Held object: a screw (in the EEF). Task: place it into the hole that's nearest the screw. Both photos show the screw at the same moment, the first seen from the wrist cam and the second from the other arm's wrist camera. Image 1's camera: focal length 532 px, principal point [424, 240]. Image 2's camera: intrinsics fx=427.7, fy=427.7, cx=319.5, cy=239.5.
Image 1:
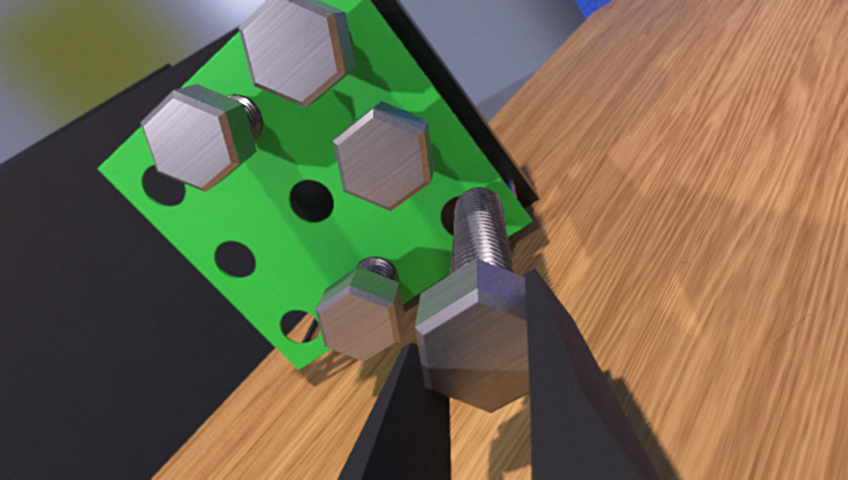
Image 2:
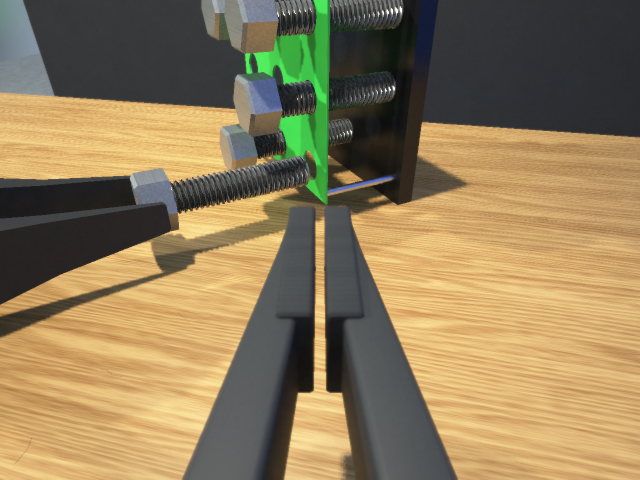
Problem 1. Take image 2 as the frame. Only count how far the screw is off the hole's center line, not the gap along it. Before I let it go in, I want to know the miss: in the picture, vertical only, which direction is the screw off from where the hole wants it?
Down
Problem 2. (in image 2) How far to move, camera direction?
9.7 mm away from the camera.
